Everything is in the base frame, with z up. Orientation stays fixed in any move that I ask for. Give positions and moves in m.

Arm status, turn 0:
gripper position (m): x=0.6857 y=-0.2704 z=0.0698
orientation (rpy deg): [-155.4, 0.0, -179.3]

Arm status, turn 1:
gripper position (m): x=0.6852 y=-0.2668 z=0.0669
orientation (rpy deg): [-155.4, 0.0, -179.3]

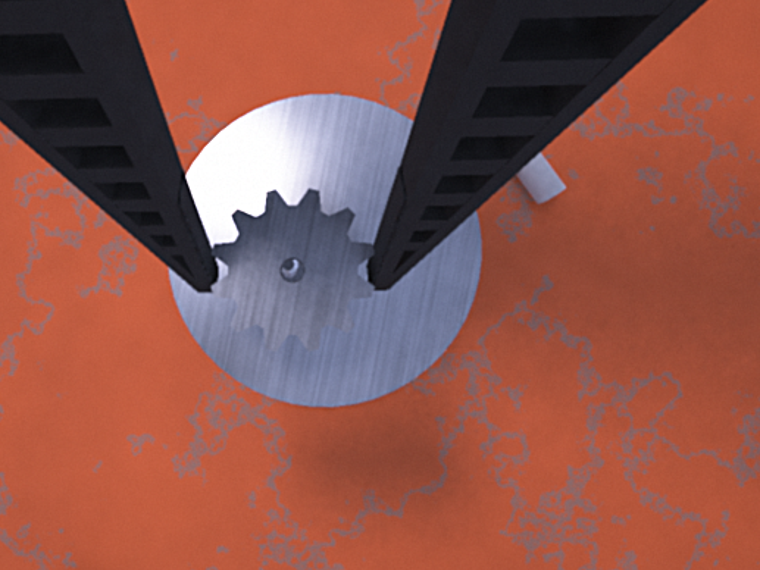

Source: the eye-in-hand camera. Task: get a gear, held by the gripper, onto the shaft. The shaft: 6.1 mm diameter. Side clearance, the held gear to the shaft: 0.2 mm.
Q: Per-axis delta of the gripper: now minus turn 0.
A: x=-0.0005 y=0.0036 z=-0.0029
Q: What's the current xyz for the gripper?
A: x=0.6852 y=-0.2668 z=0.0669
